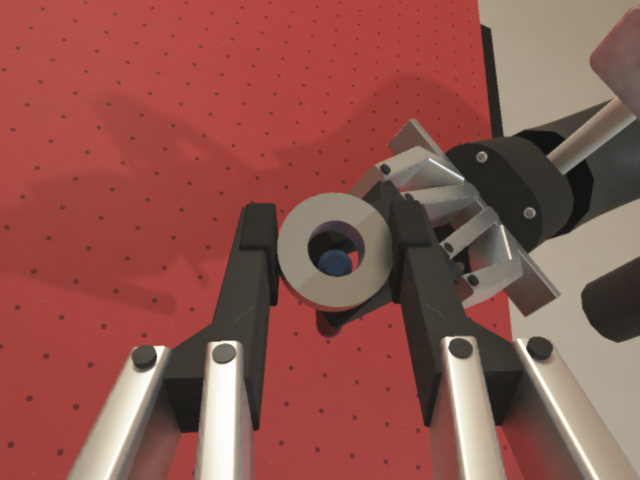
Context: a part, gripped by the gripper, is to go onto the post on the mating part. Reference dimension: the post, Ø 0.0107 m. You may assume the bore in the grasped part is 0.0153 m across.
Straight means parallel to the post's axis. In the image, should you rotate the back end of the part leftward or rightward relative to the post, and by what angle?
Leftward, 6°
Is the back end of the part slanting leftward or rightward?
It slants rightward.
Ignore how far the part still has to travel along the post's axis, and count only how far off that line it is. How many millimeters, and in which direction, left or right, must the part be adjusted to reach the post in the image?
1.4 mm, right
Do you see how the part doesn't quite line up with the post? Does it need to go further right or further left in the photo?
It needs to go further right.
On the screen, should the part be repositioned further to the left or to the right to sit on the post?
It should be repositioned further to the right.
